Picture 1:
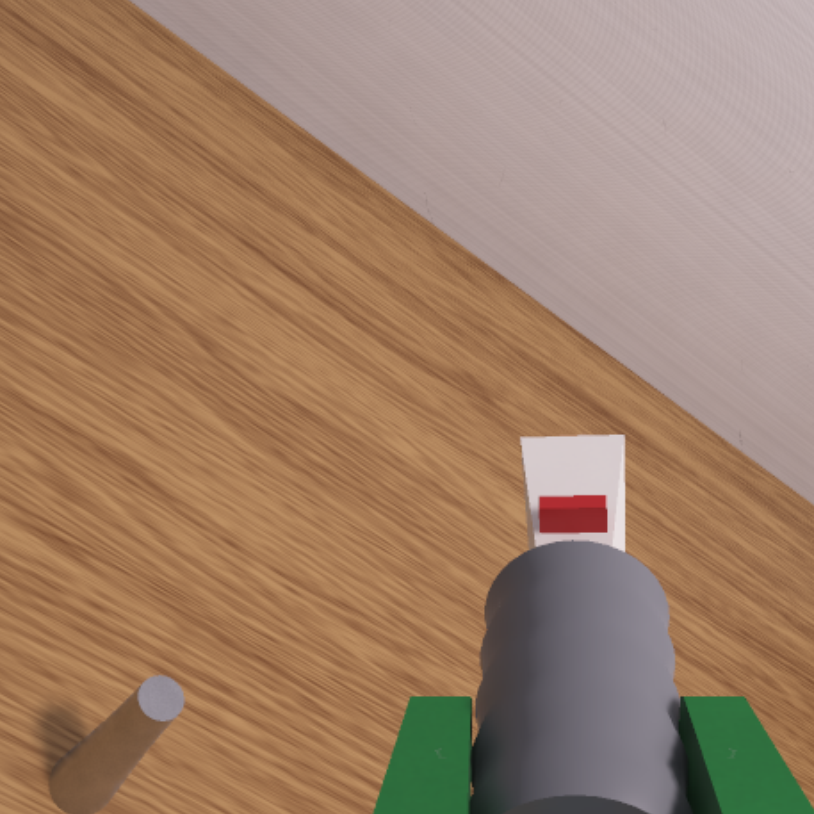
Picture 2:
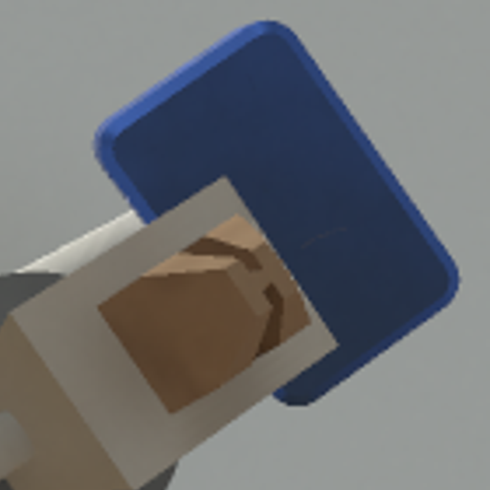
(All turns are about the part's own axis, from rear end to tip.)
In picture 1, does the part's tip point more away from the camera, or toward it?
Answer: Away
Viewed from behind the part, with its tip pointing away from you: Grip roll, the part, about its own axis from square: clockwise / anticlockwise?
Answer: Anticlockwise
